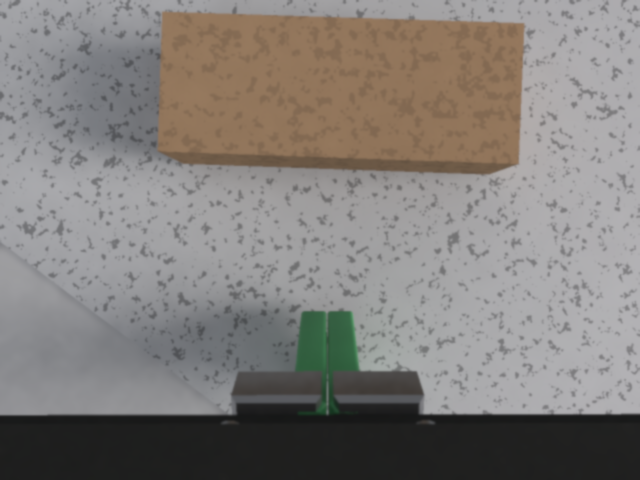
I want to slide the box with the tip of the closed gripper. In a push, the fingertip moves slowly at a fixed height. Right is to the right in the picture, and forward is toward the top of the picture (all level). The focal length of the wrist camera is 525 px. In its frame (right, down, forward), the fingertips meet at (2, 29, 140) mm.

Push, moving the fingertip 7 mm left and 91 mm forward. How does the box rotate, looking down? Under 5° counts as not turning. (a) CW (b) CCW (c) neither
a

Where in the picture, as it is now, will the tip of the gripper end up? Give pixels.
(300, 5)

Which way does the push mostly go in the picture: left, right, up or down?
up

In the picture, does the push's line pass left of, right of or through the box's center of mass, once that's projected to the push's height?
Left of it
